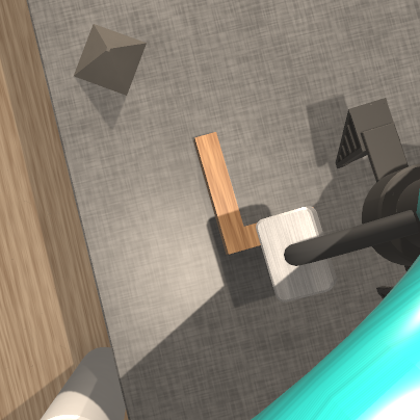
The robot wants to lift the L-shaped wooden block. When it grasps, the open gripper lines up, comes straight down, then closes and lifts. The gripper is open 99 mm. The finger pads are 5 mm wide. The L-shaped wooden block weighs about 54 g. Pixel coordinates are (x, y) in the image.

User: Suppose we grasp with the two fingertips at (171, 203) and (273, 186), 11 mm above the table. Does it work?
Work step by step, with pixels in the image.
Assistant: Way in: clear.
The fingers overlap it by 12 mm from their tips.
Width at the pads: 21 mm
Once gripped, the pads press on it about 5° from head-on.
Weight: about 54 g
Center of mass: (243, 206), 23 mm horizontally from the middle of where it's gripped
The pads can hold that.
Answer: Yes
